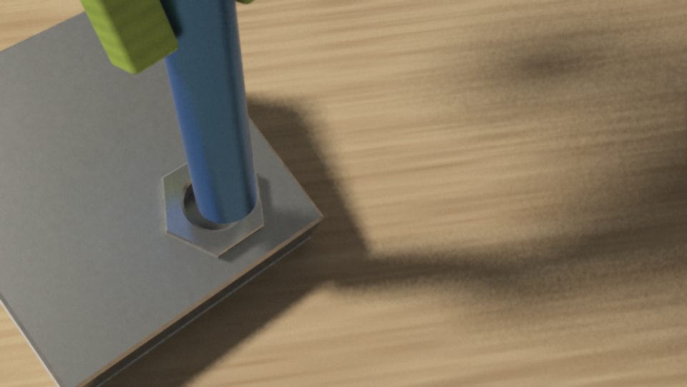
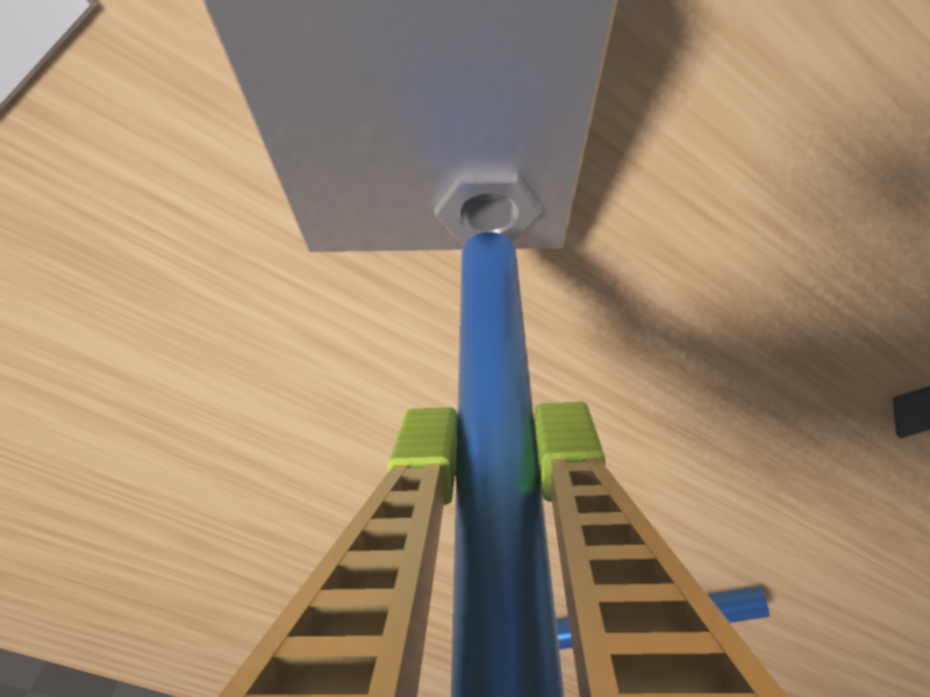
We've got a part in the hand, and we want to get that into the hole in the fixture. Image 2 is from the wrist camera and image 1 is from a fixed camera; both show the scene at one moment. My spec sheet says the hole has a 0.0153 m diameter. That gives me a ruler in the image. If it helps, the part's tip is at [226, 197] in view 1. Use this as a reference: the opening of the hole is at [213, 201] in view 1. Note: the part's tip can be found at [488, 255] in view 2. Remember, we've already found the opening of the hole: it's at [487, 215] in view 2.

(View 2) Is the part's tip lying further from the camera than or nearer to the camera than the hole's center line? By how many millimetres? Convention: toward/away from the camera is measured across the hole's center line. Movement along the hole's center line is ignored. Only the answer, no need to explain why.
3 mm further

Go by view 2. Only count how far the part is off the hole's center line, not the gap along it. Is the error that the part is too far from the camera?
Yes

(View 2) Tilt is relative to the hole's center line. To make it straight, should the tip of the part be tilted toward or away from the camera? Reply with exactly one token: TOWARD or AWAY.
TOWARD

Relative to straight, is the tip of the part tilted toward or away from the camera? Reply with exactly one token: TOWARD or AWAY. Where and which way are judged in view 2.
AWAY
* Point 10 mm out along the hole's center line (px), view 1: [217, 188]
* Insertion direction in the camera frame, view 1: [-0.27, 0.32, 0.91]
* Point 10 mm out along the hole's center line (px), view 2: [488, 244]
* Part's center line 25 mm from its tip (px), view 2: [491, 312]
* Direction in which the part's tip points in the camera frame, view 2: [0.01, -0.67, 0.75]
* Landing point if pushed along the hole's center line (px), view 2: [487, 223]
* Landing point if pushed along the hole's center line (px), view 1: [221, 211]
